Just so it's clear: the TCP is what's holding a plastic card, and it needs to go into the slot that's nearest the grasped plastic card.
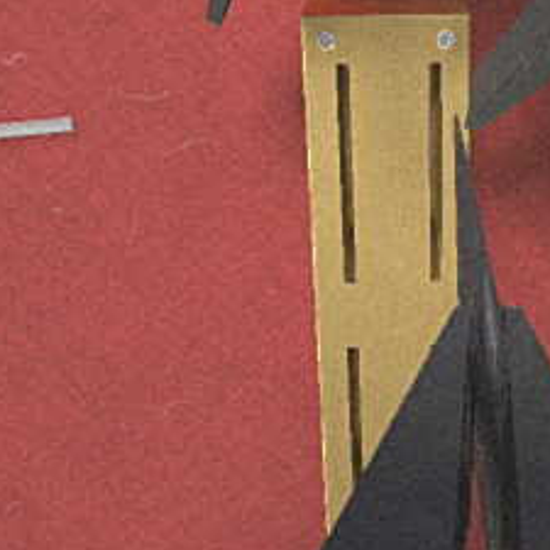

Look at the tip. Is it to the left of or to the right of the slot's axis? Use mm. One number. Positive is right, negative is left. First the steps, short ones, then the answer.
Tip at [458, 239], slot at [435, 175]
Gap along the axis ≈ 37.9 mm
Pushed straight in, it lands at [447, 172]
Its miss has a component of 12.0 px right
Scale that way ≈ 4.17 px/mm
Offset = 12.0 / 4.17 = 2.9 mm
Answer: 2.9
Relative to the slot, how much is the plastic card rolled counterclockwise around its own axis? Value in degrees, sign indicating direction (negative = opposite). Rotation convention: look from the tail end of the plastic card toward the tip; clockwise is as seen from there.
1
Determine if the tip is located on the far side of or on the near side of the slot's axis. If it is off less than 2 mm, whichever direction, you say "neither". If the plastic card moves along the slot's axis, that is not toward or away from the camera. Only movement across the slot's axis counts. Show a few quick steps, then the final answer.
Tip at [458, 239], slot at [435, 175]
Gap along the axis ≈ 37.9 mm
Pushed straight in, it lands at [447, 172]
Its miss has a component of 1.6 px to the near side
Scale that way ≈ 3.88 px/mm
Offset = 1.6 / 3.88 = 0.4 mm
Answer: neither
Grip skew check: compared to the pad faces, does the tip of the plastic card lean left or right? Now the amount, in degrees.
6 deg left
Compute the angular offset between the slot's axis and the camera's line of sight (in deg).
22
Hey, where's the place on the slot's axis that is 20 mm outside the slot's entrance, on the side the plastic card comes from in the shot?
[440, 208]
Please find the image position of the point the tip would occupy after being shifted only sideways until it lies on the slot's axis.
[444, 243]
